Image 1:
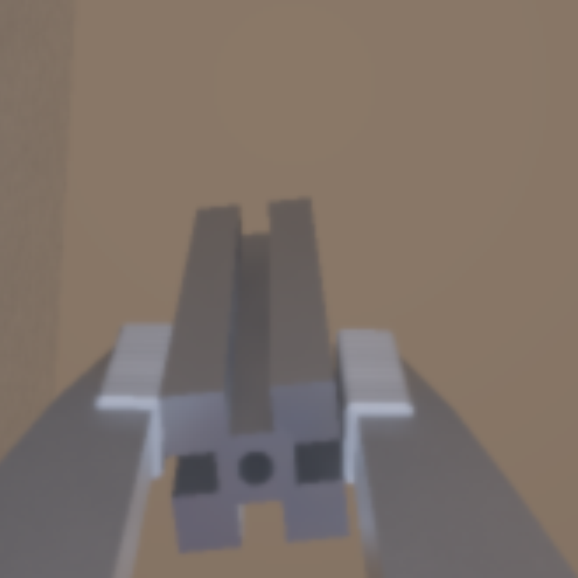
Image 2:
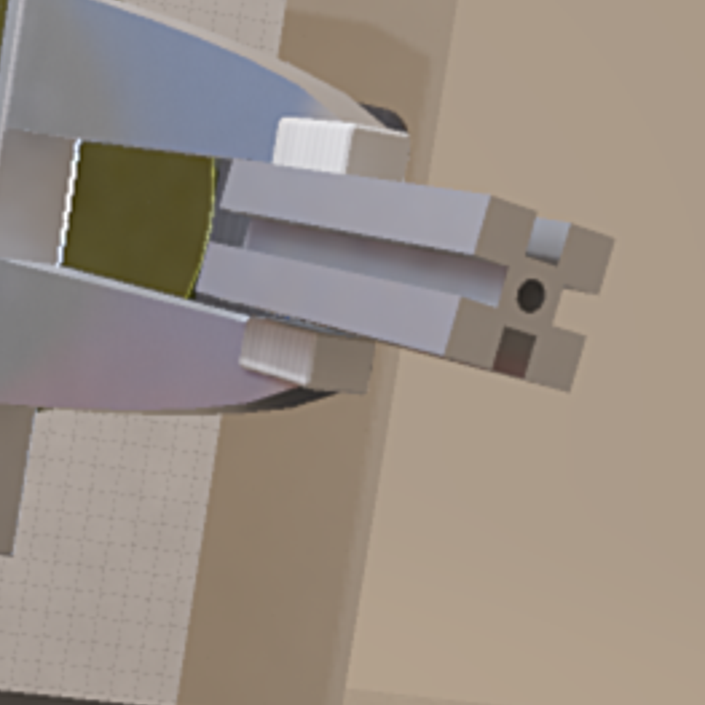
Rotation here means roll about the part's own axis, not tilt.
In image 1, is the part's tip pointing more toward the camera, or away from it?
away
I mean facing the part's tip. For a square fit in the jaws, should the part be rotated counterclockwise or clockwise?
counterclockwise
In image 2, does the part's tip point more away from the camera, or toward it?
toward
